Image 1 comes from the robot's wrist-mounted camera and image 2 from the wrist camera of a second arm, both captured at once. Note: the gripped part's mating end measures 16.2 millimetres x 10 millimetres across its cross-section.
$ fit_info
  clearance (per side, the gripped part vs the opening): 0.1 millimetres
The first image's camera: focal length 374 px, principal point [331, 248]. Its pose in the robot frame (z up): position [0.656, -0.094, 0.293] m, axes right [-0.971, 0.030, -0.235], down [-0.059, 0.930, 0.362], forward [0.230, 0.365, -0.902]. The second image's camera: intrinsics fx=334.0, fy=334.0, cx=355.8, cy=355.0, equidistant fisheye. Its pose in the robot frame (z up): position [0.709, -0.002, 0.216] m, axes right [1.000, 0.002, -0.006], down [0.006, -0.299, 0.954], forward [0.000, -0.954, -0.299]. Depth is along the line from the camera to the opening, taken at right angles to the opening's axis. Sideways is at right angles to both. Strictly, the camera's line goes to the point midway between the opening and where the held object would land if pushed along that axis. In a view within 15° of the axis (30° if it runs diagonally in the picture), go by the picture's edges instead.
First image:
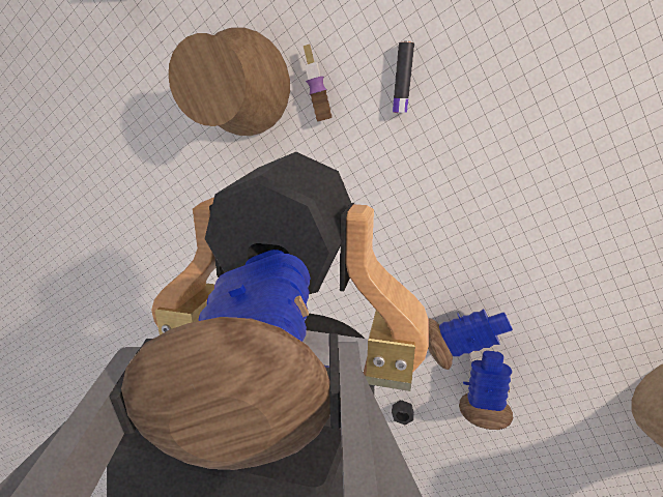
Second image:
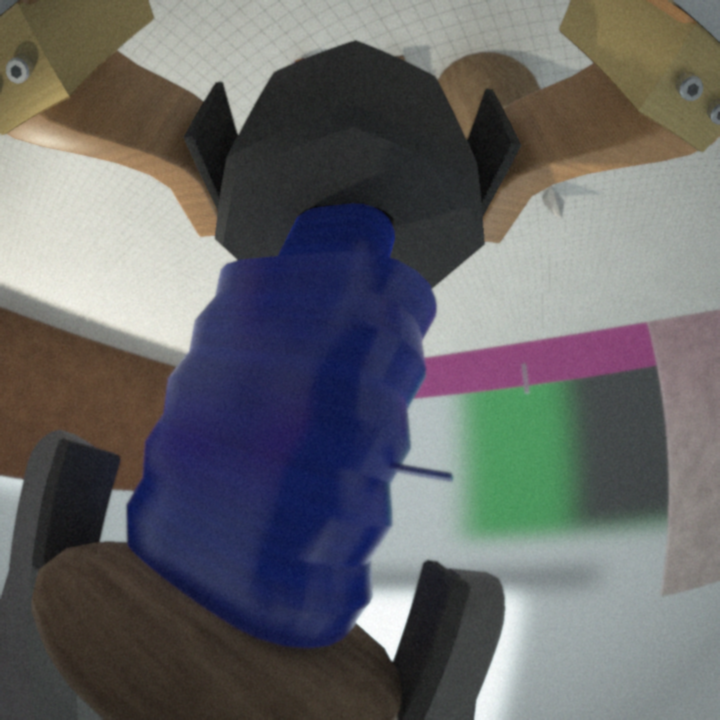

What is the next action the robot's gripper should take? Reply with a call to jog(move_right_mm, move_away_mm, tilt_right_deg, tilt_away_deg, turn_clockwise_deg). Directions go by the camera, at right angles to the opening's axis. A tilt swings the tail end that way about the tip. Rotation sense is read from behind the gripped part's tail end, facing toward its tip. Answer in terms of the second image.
jog(0.2, 1.9, 14, 0, 21)

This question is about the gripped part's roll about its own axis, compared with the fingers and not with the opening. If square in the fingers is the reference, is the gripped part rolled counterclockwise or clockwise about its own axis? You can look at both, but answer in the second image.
counterclockwise

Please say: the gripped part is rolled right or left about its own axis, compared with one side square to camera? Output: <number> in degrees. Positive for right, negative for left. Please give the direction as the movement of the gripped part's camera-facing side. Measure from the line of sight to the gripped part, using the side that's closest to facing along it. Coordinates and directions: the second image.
-35
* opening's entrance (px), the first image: [268, 257]
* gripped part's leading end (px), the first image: [267, 264]
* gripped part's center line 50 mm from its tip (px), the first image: [237, 372]
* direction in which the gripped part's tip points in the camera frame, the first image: [-0.01, -0.45, 0.89]
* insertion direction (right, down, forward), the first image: [0.23, -0.44, 0.87]
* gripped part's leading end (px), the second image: [344, 228]
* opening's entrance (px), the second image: [345, 228]
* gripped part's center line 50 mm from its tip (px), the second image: [227, 582]
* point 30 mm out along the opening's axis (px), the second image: [340, 417]
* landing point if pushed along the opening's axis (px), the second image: [344, 220]
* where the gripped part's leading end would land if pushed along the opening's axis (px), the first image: [269, 262]
